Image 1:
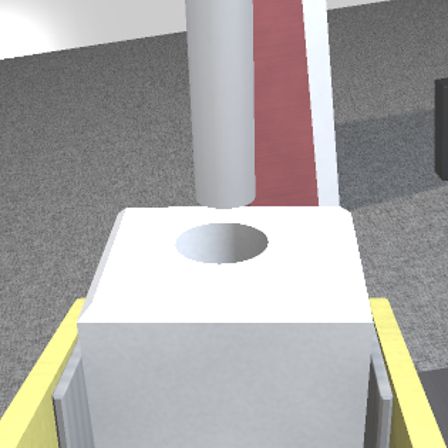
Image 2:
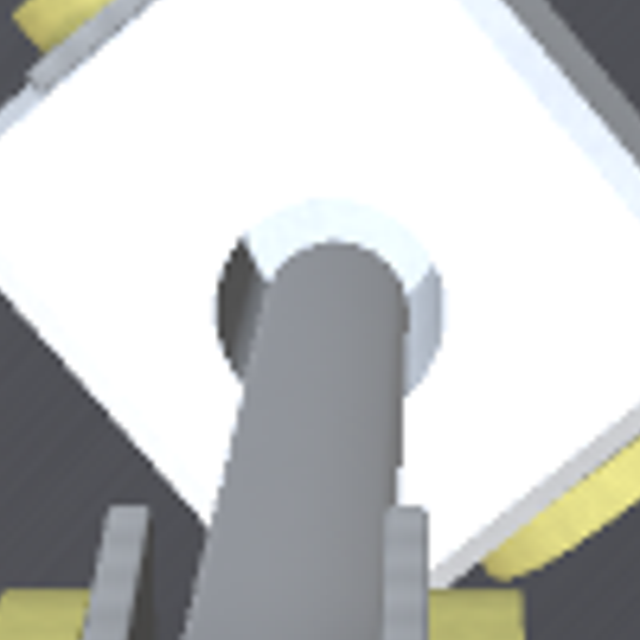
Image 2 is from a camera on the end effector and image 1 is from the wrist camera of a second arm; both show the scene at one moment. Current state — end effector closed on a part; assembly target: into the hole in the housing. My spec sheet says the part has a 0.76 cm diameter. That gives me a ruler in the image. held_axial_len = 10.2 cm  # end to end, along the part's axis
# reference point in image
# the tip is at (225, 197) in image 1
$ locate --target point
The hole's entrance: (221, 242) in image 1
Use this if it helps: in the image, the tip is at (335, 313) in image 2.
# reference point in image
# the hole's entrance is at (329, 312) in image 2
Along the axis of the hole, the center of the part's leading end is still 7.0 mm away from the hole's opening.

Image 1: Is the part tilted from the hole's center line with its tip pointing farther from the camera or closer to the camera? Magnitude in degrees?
0°
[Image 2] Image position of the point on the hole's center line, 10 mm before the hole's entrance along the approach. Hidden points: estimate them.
(324, 351)
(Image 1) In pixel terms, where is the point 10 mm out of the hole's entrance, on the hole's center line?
(219, 171)
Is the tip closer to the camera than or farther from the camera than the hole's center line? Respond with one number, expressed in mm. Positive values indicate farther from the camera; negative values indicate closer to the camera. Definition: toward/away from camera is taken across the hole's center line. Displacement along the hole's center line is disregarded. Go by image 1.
-1.3
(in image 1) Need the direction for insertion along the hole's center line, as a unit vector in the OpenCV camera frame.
[0.01, 0.85, 0.53]
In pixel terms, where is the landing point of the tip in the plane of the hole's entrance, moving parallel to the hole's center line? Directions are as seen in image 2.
(339, 287)
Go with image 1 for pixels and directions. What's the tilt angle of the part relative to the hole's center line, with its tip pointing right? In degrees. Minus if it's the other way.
0
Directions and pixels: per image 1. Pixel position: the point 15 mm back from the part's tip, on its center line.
(221, 78)
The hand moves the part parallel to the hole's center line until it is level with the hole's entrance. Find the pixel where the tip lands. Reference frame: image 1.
(226, 246)
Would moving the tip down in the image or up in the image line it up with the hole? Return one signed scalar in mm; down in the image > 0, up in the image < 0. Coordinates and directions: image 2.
1.4
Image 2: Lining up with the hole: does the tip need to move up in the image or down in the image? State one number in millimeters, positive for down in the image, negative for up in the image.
1.4
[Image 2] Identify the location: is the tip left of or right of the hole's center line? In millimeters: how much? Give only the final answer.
0.5 mm right
